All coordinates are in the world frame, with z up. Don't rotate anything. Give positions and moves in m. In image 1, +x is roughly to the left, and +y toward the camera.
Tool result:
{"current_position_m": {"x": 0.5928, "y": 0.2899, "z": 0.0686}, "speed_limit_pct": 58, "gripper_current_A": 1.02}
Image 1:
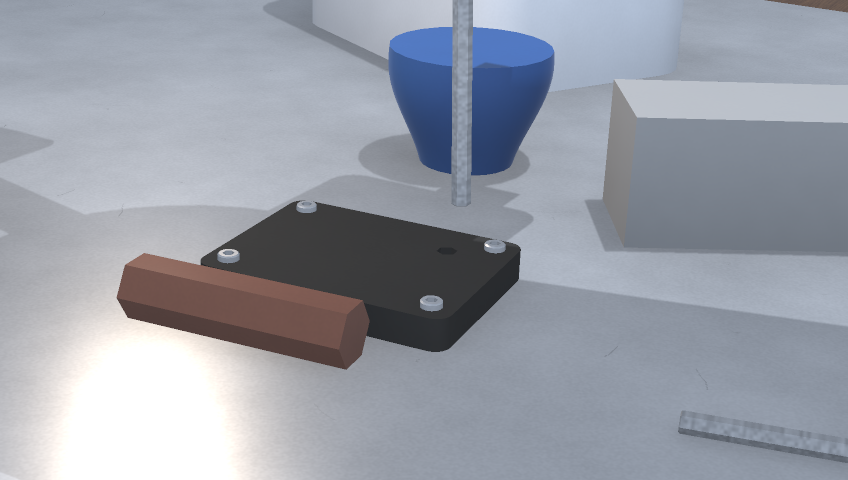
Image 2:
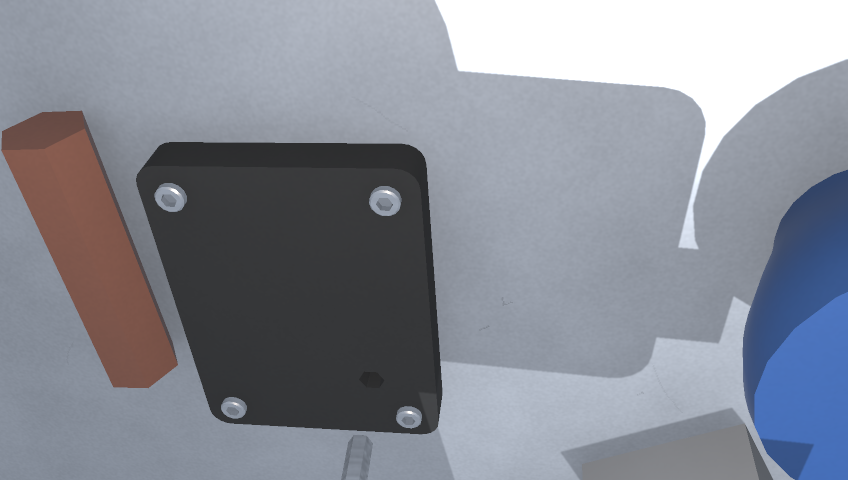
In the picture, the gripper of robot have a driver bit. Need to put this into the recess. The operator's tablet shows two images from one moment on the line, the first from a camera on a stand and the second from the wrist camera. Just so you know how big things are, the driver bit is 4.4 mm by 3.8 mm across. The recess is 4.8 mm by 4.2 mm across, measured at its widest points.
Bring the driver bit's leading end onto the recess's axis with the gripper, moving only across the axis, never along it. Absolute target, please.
{"x": 0.5954, "y": 0.2885, "z": 0.0686}

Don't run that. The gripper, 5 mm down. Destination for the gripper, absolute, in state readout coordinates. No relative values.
{"x": 0.5928, "y": 0.2899, "z": 0.0636}
